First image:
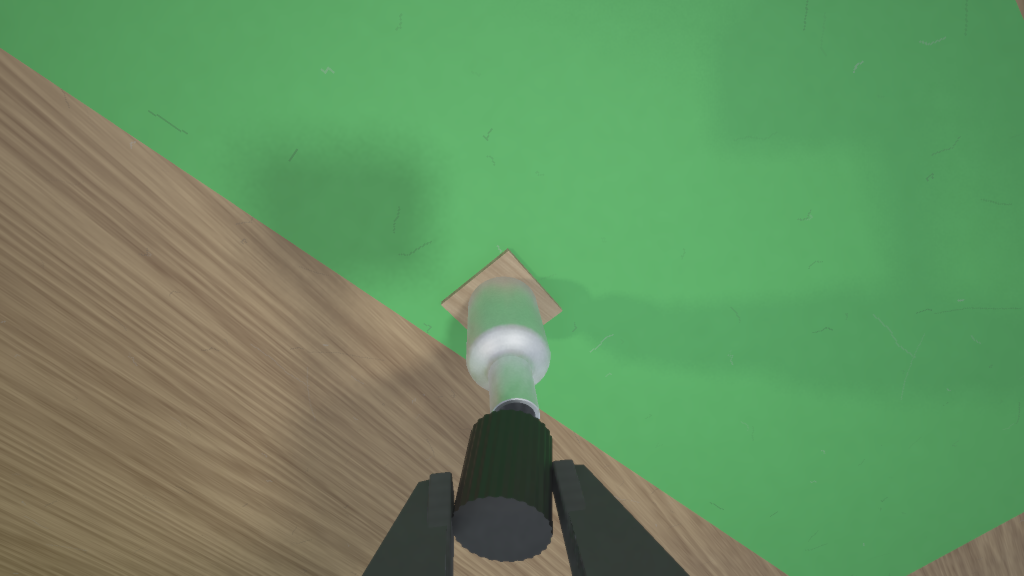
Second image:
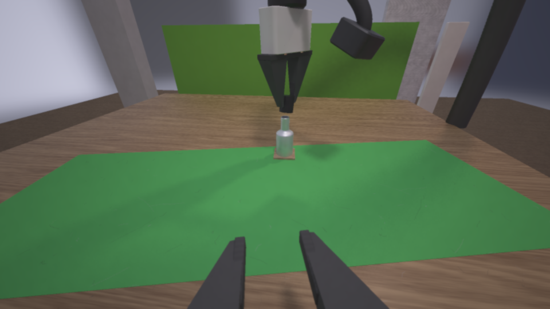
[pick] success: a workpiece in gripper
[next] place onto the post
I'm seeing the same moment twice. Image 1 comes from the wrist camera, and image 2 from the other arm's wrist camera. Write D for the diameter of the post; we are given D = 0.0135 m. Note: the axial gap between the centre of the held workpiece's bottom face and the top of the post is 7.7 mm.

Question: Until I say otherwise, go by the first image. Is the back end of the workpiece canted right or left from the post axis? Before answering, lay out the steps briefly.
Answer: Leading end at (511, 440)
20 mm back along its center line: (502, 513)
If it were straight, that would be at (517, 512)
The difference has a component of 15.0 px left
At about 4.74 px/mm, that's 15.0 / 4.74 = 3.2 mm
Its back end leans asin(3.2 / 20) = 9° that way, so its leading end points right
So: left
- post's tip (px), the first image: (515, 418)
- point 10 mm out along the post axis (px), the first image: (518, 447)
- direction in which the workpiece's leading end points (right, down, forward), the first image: [0.08, -0.45, 0.89]
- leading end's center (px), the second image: (286, 111)
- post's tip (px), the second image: (285, 117)
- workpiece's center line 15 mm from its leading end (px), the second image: (287, 101)
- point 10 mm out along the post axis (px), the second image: (285, 110)
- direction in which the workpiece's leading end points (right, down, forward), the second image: [-0.09, 0.92, 0.38]
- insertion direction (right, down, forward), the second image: [0.00, 0.87, 0.50]
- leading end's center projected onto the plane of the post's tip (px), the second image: (285, 116)
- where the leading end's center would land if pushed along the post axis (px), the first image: (509, 419)
